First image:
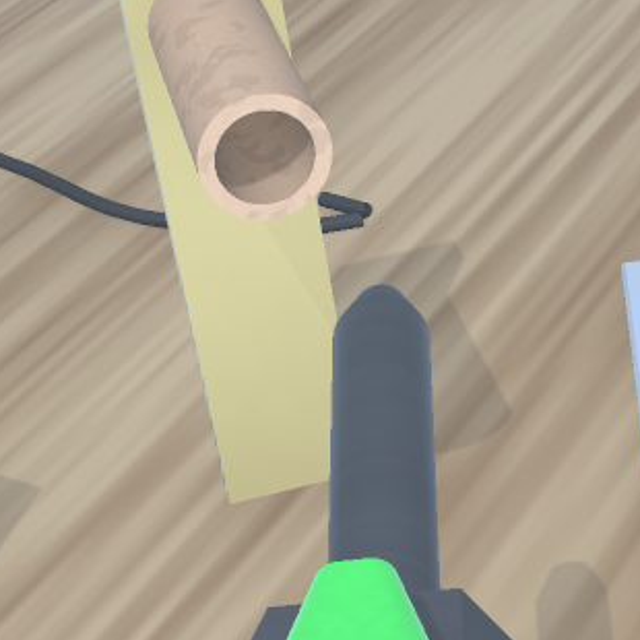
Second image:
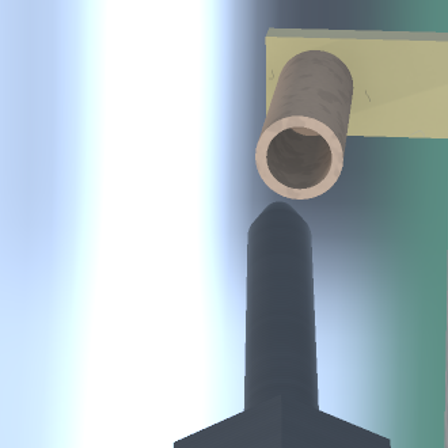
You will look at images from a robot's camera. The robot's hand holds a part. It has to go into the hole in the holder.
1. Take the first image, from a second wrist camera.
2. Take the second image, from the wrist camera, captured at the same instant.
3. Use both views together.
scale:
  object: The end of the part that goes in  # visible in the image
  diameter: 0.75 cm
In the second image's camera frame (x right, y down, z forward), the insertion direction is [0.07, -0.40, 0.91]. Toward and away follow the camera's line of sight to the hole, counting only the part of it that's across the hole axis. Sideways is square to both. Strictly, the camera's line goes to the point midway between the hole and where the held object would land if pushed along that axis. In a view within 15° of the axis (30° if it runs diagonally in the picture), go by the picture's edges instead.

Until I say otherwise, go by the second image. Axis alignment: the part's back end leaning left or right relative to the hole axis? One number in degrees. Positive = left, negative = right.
-8

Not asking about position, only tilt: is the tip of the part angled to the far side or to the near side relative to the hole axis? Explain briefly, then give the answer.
Tip at (279, 215)
30 mm back along its center line: (281, 381)
If it were straight, that would be at (252, 325)
The difference has a component of 52.8 px to the far side
At about 8.71 px/mm, that's 52.8 / 8.71 = 6.1 mm
Its back end leans asin(6.1 / 30) = 12° that way, so its tip points to the near side
=> Near side

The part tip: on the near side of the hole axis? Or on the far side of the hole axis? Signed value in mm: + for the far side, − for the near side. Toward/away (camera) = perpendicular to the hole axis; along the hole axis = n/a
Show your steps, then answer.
The second image: tip at (279, 215), hole at (299, 158)
The first image: tip at (381, 304), hole at (265, 157)
Let g be the gap along the axis, d the offset away from the second image's camera, and s the offset to the right in the second image
s ≈ -0.8 mm
In the second image it looks 7.2 mm out along the axis: 0.34 g + 0.94 d + 0.01 s = 7.2
In the first image it looks 14.2 mm out along the axis: 0.43 g - 0.37 d + 0.82 s = 14.2
Solving: g = 31.4 mm, d = -3.7 mm
=> -3.7
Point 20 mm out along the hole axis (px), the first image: (306, 252)
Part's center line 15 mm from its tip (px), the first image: (382, 421)
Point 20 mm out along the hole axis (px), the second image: (287, 209)
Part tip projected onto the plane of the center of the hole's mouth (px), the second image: (299, 132)
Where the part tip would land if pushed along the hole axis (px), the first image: (305, 148)

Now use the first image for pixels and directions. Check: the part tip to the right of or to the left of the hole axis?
Right

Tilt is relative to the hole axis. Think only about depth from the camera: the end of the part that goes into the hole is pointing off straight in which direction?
Toward the camera

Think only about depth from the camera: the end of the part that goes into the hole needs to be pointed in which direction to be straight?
Away from the camera
